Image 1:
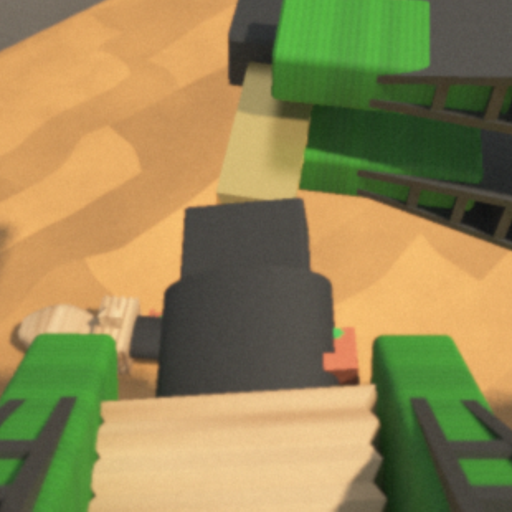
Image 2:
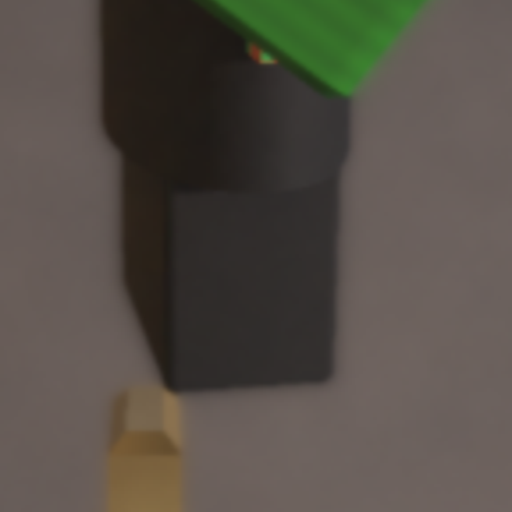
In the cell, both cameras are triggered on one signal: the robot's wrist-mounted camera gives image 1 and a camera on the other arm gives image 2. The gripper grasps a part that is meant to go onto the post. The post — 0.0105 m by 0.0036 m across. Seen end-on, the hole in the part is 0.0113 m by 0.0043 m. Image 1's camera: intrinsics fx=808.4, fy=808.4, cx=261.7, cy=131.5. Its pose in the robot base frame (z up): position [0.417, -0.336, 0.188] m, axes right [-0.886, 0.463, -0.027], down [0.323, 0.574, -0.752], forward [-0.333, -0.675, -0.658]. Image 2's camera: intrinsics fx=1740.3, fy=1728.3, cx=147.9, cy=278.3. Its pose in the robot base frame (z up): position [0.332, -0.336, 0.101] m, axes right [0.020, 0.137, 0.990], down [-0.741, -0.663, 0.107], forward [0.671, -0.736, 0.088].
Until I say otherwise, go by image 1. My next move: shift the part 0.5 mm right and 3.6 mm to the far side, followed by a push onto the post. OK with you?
Not yet. Swing the part's tail end 9.8° left, pivoting on its leading end. Turn it 8.9° clockwise, as seen from its tail end. Then make that move, and push it straight on.
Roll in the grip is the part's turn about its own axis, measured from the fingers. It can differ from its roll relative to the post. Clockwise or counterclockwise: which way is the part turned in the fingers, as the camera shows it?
counterclockwise
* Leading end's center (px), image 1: [247, 218]
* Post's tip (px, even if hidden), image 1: [253, 211]
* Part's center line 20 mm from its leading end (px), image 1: [246, 368]
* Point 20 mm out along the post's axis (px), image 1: [224, 348]
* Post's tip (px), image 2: [145, 407]
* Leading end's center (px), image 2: [220, 330]
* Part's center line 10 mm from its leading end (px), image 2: [222, 135]
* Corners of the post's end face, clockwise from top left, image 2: [128, 385], [162, 385], [164, 431], [126, 431]
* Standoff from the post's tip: 3.9 mm
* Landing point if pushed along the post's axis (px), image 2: [219, 406]
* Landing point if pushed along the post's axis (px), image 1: [253, 194]
